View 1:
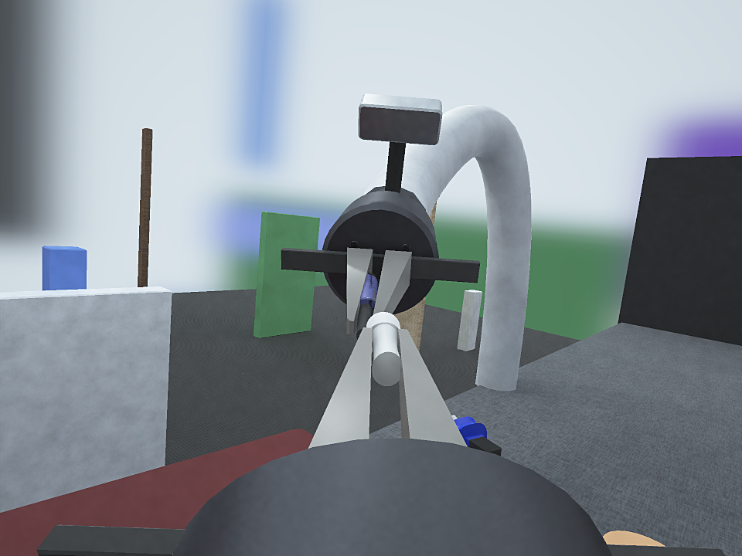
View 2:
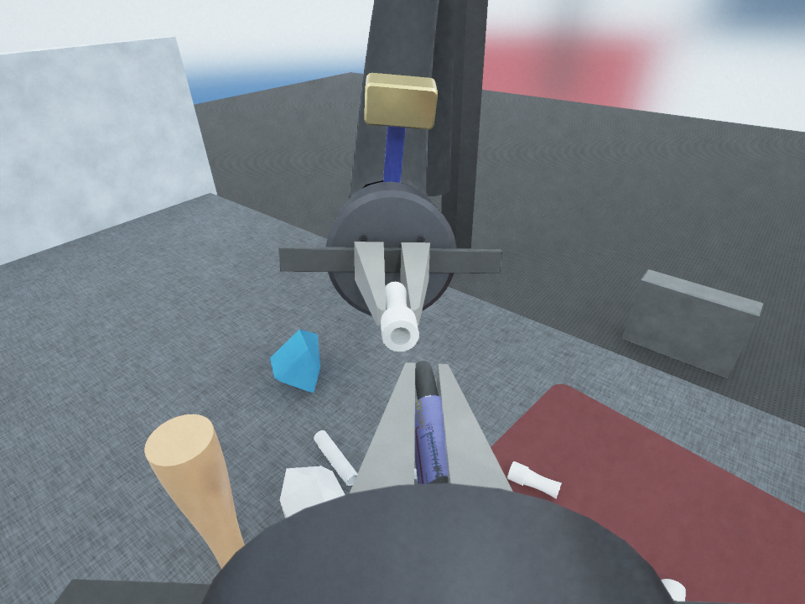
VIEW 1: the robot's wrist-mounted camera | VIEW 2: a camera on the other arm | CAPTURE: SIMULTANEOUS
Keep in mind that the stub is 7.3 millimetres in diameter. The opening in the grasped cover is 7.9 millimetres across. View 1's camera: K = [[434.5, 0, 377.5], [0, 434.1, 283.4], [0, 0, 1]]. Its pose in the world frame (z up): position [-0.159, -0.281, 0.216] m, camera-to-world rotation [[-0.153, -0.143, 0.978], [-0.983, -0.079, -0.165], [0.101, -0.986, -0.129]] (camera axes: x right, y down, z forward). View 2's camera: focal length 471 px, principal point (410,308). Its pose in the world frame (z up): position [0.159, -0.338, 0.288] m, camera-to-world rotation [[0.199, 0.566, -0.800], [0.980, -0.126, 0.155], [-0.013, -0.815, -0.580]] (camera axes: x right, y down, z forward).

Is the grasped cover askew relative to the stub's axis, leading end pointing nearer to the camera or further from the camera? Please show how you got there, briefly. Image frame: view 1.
If it were straight, the grasped cover would be seen about 27° from end-on
It's seen about 22° from end-on
Its back end leans 27 - 22 = 5° nearer to the camera, so its leading end points further from the camera
=> Further
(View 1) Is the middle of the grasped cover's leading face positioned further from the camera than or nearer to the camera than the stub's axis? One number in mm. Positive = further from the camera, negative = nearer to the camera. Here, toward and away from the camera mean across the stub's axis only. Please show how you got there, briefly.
View 1: leading end at (383,327), stub at (364,335)
View 2: leading end at (400,336), stub at (422,369)
Let g be the gap along the axis, d the offset away from view 1's camera, and s the offset to the right in view 1
s ≈ 8.3 mm
In view 1 it looks -3.8 mm out along the axis: 0.46 g + 0.88 d - 0.04 s = -3.8
In view 2 it looks 14.0 mm out along the axis: 0.5 g - 0.84 d + 0.21 s = 14.0
Solving: g = 9.5 mm, d = -8.9 mm
=> -8.9
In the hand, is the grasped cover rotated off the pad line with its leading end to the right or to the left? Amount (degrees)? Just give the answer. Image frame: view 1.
Left, 2°
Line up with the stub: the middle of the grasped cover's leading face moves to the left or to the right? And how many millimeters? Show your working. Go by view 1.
Leading end at (383,327), stub at (364,335)
Gap along the axis ≈ 9.5 mm
Pushed straight on, it lands at (382,318)
Its miss has a component of 18.5 px to the right
Scale that way ≈ 2.22 px/mm
Offset = 18.5 / 2.22 = 8.3 mm
=> Left, 8.3 mm
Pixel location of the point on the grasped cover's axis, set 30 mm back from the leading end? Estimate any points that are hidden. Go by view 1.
(386,358)
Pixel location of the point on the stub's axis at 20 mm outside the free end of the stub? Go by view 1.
(362,358)
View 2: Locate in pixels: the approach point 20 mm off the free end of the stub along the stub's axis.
(418,345)
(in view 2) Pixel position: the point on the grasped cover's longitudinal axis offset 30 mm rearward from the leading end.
(395,302)
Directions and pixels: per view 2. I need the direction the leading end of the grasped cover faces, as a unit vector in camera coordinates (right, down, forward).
[0.09, 0.45, -0.89]
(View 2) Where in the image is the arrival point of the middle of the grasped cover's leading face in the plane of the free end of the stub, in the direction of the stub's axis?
(401,347)
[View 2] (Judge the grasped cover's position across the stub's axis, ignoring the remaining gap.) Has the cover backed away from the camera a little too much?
No
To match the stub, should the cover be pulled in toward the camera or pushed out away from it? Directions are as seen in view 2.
Pushed out
